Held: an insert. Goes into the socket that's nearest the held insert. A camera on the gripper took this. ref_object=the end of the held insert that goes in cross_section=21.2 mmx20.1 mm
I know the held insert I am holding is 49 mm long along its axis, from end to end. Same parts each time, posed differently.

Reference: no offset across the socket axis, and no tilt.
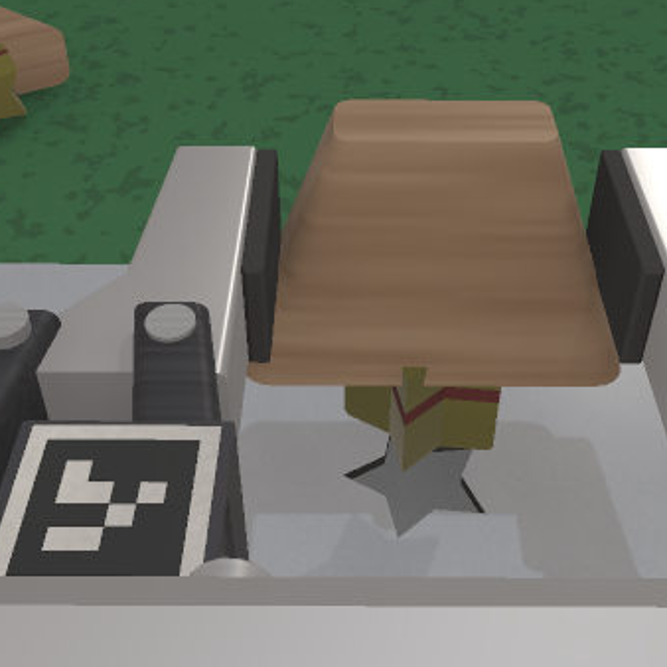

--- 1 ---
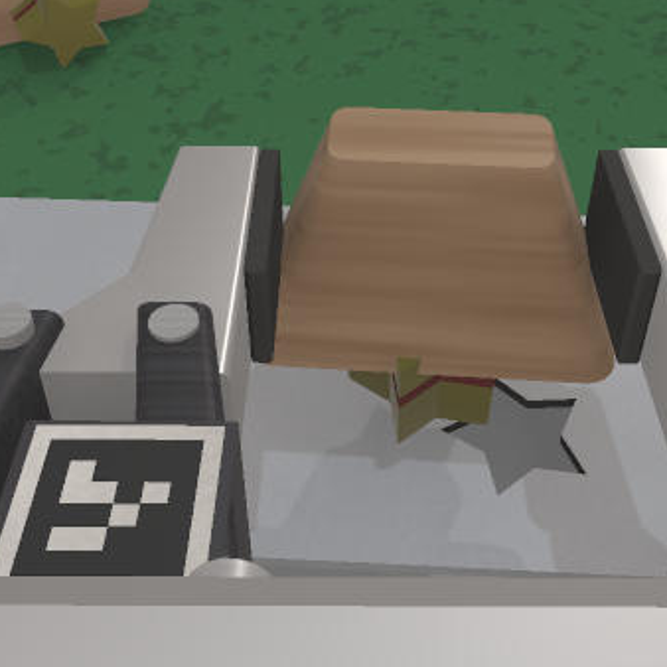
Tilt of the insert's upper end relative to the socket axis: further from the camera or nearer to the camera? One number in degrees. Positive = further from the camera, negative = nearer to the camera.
-5
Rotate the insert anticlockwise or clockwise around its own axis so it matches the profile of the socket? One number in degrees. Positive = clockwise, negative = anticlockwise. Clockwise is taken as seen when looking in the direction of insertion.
-1
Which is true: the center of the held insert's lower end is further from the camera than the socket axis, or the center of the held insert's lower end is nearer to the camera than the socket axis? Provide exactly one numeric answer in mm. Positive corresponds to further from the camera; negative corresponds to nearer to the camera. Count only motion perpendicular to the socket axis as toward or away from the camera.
1.3

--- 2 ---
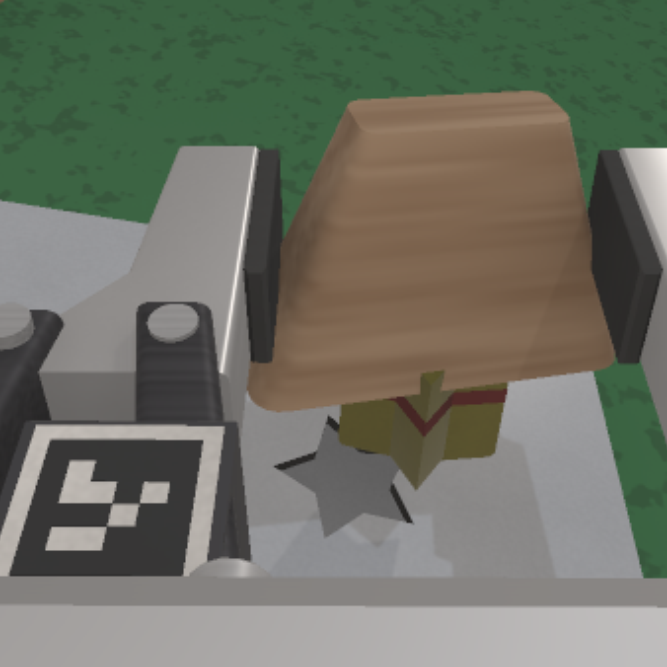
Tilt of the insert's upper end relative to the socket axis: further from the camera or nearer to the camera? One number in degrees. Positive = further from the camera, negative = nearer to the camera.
5
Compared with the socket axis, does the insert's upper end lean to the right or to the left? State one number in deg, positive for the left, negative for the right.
10
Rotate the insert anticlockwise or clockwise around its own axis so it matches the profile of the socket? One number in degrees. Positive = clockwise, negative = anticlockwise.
14

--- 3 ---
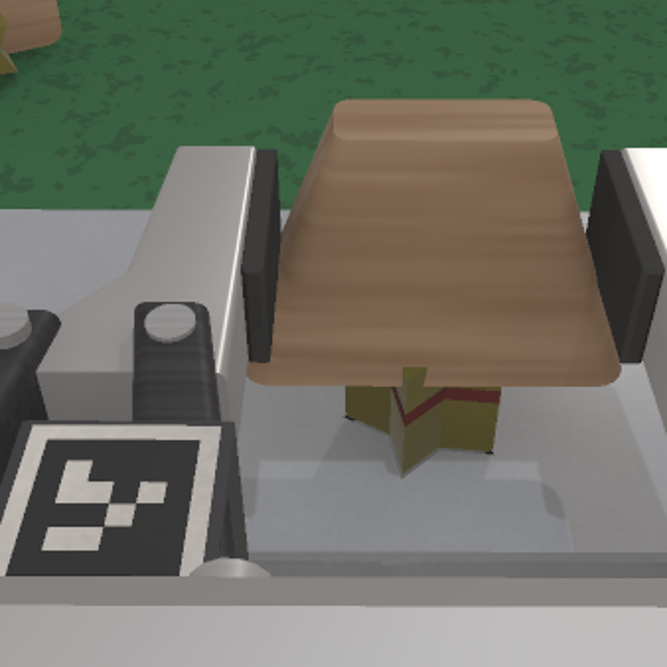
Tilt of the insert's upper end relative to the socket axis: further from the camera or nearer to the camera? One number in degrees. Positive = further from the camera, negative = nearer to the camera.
0
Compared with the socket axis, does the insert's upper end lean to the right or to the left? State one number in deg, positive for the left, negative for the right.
0
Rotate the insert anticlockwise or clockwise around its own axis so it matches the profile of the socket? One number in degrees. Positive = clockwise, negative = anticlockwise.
0
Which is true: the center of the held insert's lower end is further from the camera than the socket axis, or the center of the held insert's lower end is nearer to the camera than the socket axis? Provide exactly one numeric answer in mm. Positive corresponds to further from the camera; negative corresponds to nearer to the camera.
-0.1

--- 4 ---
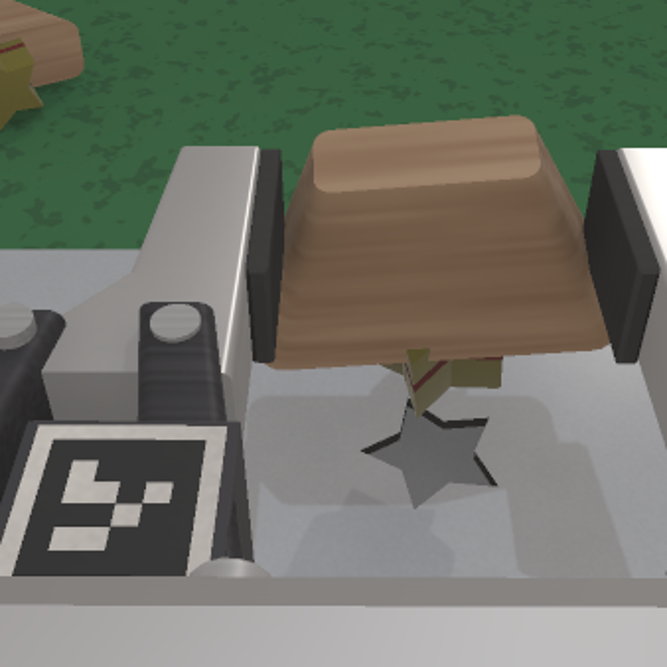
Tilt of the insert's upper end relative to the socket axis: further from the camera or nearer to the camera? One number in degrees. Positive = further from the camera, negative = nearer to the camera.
-19
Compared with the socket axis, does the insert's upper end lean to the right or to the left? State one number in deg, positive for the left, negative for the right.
3
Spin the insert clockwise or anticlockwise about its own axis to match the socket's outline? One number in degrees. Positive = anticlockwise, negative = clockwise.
-1
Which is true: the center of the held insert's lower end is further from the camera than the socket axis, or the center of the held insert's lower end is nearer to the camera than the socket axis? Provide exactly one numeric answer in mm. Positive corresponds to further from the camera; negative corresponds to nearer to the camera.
5.8
